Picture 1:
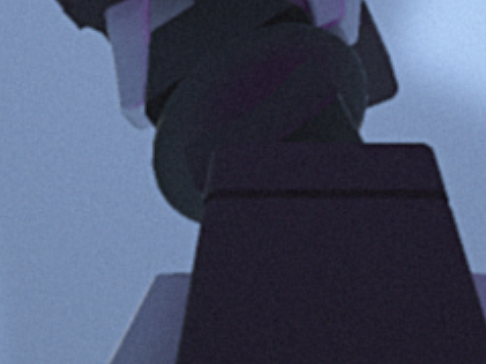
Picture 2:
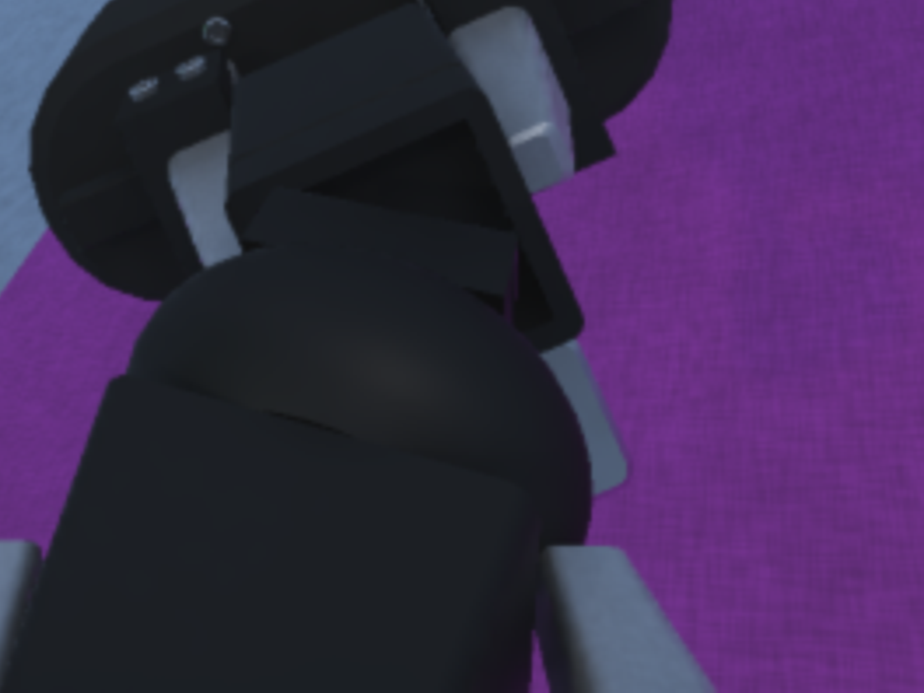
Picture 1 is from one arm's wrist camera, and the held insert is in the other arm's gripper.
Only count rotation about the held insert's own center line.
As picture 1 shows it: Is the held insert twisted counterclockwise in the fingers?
No

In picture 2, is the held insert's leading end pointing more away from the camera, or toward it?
Away
